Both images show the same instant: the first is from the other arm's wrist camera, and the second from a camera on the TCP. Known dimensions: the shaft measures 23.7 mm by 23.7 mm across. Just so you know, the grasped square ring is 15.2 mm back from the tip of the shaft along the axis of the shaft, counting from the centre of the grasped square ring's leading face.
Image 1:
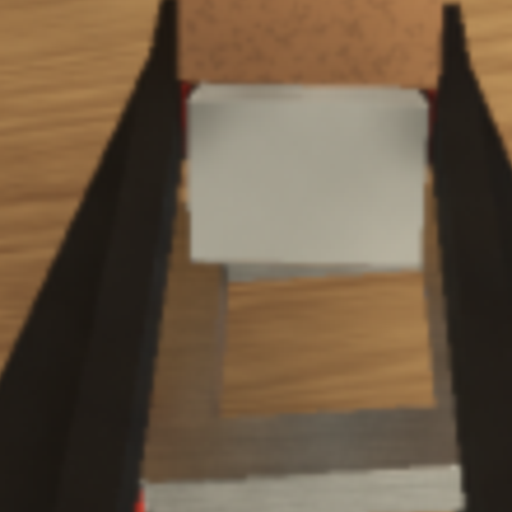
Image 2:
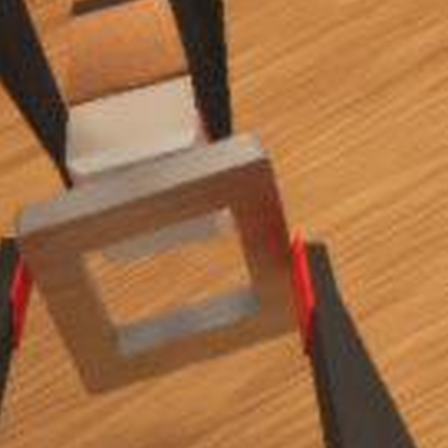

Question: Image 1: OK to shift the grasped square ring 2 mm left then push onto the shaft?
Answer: Not yet. Tilt the grasped square ring's tail end 6° left and 8° towards the camera, pivoting on its leading end. Then make that move, and guide it straight on.

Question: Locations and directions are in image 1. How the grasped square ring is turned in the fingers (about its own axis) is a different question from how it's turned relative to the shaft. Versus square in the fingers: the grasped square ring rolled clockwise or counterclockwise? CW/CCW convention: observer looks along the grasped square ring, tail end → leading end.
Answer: Counterclockwise
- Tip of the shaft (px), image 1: (306, 204)
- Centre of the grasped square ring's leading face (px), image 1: (321, 318)
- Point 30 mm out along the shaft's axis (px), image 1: (302, 419)
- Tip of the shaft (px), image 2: (150, 206)
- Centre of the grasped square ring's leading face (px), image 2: (165, 256)
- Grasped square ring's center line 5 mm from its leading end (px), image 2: (171, 278)
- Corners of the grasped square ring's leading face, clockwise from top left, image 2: (10, 207), (257, 128), (300, 298), (84, 367)
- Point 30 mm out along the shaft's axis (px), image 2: (157, 323)
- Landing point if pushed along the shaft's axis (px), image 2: (161, 201)
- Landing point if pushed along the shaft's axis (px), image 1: (324, 206)

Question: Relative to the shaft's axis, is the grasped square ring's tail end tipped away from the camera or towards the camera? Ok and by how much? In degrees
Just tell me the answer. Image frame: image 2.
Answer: Away, 6°
